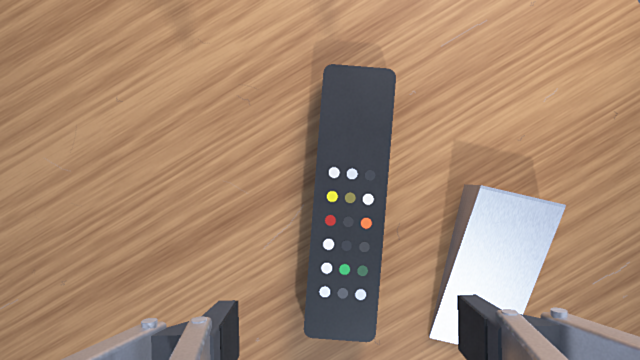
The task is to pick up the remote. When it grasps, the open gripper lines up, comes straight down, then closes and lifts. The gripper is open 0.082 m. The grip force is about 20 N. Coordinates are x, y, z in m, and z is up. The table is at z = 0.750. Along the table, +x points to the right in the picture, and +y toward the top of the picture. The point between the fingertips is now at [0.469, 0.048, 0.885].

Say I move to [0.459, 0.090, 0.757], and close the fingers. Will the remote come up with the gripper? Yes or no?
No

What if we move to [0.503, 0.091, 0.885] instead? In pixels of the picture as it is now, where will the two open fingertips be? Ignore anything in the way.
[332, 210] and [550, 205]

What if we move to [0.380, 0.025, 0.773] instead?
[138, 296] and [262, 293]

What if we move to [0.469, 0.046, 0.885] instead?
[239, 330] and [457, 325]

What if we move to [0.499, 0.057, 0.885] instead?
[319, 302] and [537, 296]

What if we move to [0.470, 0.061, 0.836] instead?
[262, 262] and [426, 258]

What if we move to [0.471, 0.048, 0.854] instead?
[258, 301] and [438, 296]

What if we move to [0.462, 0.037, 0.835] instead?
[245, 310] and [408, 306]
